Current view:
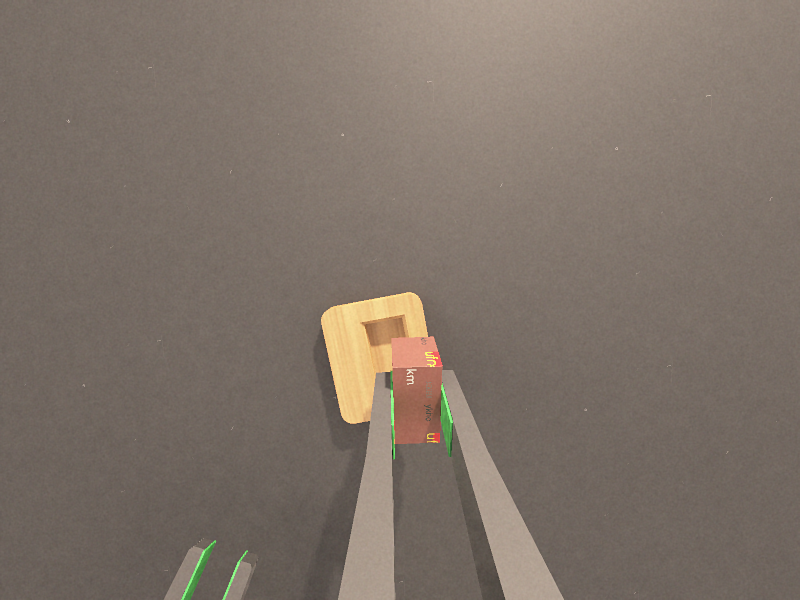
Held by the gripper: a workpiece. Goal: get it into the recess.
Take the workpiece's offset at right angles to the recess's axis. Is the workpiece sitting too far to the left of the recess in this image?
No
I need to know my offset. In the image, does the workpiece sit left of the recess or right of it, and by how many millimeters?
Right of it, 12.6 mm
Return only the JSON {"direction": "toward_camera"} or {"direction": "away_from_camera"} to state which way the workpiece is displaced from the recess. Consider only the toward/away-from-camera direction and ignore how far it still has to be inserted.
{"direction": "away_from_camera"}
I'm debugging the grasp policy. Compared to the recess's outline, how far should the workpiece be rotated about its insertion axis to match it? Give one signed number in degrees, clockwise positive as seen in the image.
-9°
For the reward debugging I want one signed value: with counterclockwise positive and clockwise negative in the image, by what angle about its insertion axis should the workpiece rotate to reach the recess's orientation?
9°
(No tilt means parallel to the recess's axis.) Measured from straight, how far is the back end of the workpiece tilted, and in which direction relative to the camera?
13°, away from the camera
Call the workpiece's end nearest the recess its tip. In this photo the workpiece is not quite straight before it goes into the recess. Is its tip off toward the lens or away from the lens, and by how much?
Toward the lens, 13°
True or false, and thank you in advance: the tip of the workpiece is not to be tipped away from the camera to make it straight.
False
